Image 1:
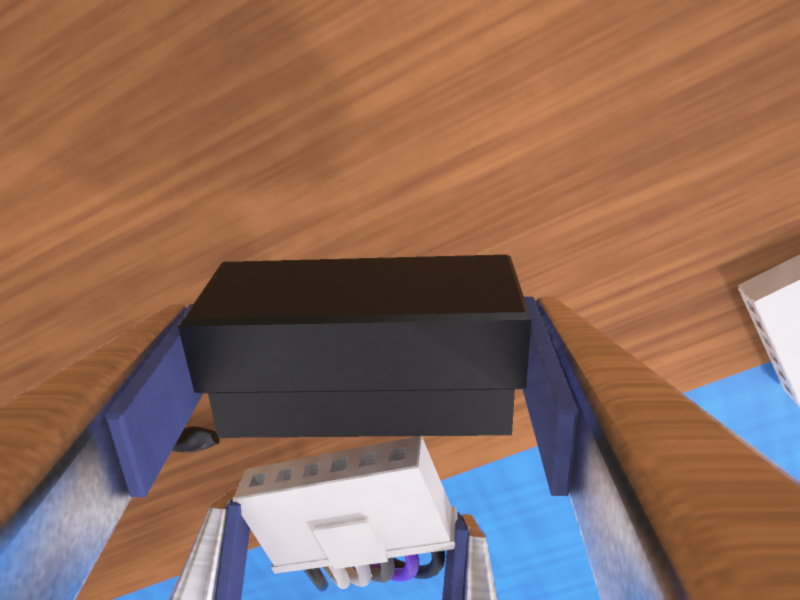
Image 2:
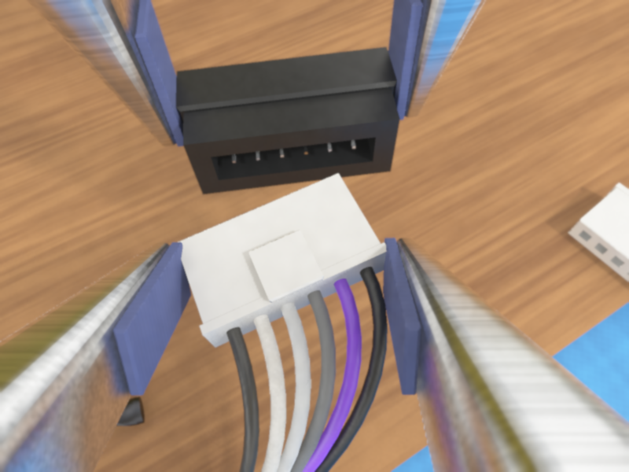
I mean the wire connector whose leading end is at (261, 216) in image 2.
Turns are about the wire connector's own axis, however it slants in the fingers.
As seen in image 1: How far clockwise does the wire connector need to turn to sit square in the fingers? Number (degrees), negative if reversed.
-3
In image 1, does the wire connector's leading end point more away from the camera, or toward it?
Toward
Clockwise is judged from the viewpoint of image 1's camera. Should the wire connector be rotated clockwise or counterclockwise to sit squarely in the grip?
Counterclockwise
